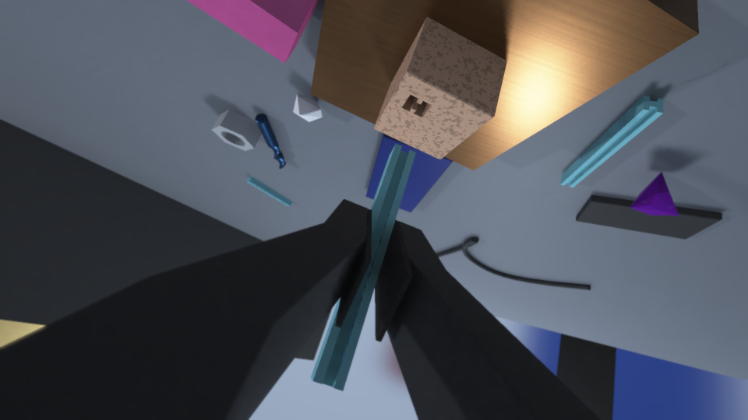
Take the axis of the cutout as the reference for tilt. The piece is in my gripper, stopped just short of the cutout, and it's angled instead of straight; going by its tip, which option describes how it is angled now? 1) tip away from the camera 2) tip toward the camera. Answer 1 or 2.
1
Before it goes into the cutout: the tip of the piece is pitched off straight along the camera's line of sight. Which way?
Away from the lens
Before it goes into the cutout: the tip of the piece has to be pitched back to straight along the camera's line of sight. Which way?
Toward the lens
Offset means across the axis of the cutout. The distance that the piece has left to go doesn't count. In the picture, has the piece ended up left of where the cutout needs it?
No
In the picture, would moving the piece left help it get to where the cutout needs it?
Yes
